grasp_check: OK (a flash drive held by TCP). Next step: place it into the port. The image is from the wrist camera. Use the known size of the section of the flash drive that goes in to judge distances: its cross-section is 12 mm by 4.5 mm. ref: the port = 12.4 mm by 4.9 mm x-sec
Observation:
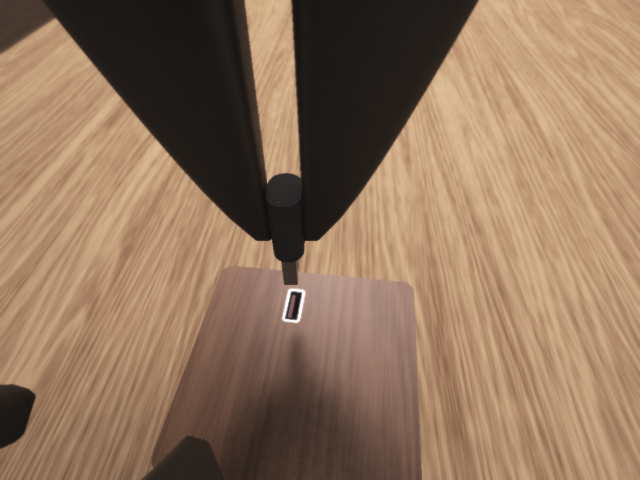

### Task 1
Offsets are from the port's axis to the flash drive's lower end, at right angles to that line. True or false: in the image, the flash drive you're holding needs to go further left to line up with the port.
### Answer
True
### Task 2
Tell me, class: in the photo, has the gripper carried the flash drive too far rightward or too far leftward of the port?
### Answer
It has carried it too far rightward.
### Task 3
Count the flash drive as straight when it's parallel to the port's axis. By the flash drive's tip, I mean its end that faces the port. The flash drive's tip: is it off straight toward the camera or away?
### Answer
Toward, by 3°.
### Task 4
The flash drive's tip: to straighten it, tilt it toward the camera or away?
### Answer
Away, by 3°.
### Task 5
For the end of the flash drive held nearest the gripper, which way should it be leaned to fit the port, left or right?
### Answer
left
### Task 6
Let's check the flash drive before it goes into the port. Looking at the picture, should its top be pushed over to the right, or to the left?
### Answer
Left
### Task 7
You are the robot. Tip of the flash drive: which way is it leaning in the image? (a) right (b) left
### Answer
b
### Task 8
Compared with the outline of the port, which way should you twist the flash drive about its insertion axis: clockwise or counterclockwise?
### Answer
Twist it clockwise.
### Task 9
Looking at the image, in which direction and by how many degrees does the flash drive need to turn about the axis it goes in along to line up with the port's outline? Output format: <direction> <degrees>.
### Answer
clockwise 8
